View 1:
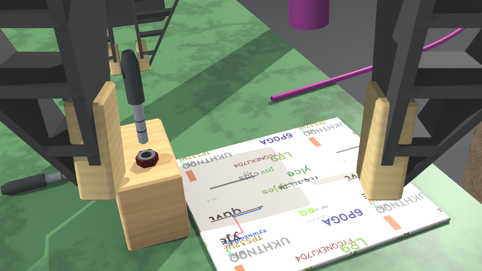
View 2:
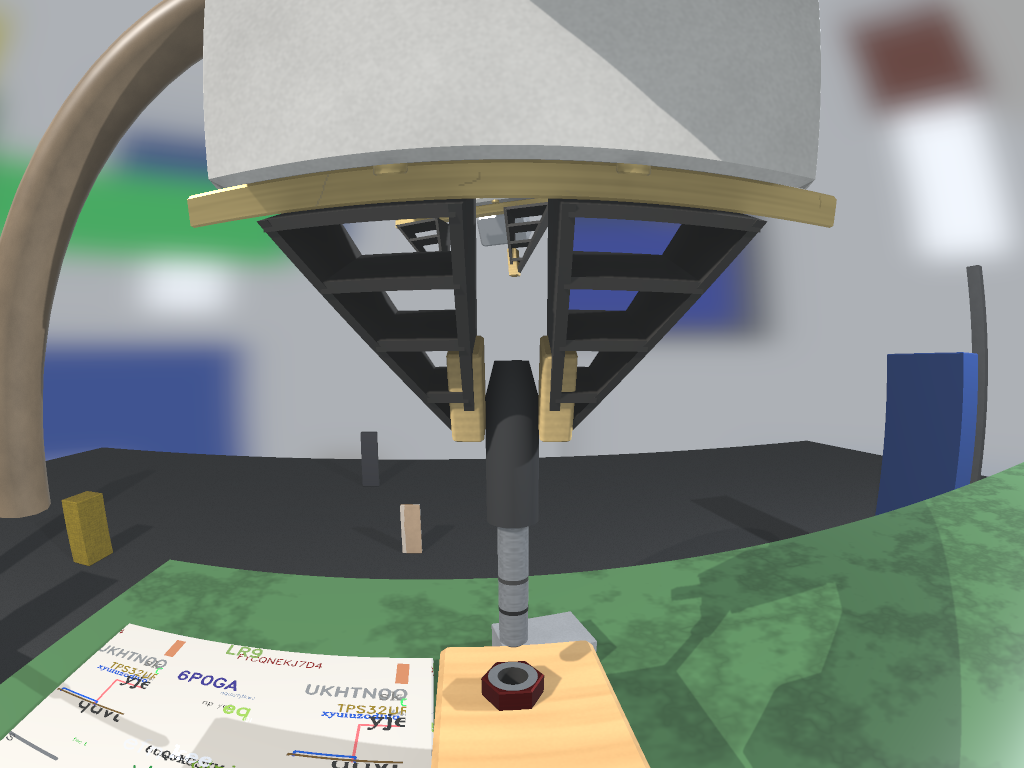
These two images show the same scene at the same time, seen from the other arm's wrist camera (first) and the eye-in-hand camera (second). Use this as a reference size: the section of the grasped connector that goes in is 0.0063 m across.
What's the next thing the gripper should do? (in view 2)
It's lined up and straight, so push it straight in.

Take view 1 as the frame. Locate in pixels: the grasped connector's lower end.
[143, 142]

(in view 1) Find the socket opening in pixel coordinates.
[146, 154]

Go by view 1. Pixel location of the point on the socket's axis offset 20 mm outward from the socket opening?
[141, 128]

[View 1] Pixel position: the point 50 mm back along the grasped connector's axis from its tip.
[131, 71]

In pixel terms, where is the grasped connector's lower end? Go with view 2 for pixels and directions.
[513, 642]

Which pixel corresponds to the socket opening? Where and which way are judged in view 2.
[512, 675]

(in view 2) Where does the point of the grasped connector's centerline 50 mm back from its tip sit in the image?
[512, 422]

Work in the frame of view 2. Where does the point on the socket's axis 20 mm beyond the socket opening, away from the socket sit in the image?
[513, 605]

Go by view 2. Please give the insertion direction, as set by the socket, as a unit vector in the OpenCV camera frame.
[0.00, 1.00, 0.03]

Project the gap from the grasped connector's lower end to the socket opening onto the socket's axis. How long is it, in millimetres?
10 mm

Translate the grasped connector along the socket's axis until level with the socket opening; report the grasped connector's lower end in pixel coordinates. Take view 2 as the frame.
[513, 675]

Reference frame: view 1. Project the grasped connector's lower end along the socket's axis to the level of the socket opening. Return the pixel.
[146, 154]

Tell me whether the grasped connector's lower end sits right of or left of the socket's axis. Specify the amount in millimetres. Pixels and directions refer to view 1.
0 mm

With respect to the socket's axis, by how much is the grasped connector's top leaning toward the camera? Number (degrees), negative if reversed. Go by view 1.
0
